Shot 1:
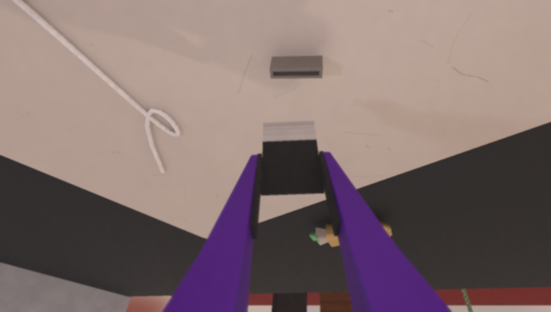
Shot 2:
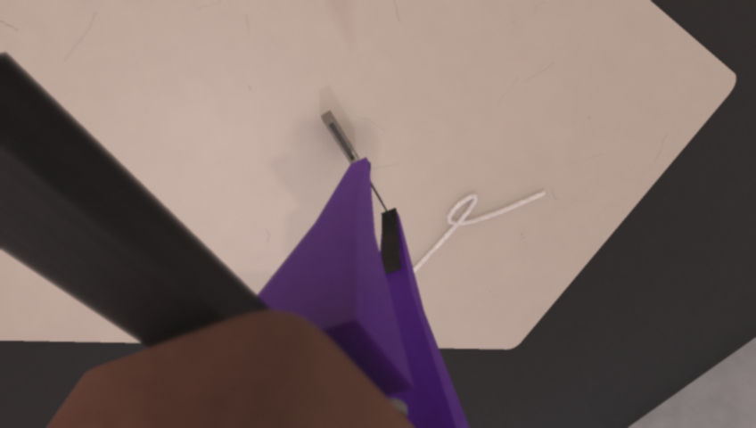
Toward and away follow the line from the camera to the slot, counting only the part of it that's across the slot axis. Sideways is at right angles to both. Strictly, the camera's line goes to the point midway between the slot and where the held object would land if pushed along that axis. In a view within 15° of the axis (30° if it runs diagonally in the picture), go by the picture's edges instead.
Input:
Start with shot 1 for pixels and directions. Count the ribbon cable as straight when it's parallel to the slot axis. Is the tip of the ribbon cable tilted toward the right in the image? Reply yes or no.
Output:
no

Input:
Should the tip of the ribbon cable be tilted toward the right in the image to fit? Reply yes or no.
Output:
yes

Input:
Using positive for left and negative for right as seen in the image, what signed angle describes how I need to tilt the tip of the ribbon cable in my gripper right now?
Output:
-6°

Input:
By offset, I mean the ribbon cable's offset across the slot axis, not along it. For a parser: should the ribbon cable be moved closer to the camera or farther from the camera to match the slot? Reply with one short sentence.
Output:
It should be moved closer to the camera.

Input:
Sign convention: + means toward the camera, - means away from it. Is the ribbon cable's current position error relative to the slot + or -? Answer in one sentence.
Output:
The error is -.

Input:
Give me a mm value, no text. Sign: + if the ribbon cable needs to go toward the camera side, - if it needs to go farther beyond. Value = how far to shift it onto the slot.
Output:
2.1

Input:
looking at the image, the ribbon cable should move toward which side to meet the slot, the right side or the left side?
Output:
the right side

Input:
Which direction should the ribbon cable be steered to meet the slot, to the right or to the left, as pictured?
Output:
It should be steered to the right.

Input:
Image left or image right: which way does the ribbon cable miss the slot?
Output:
Image left
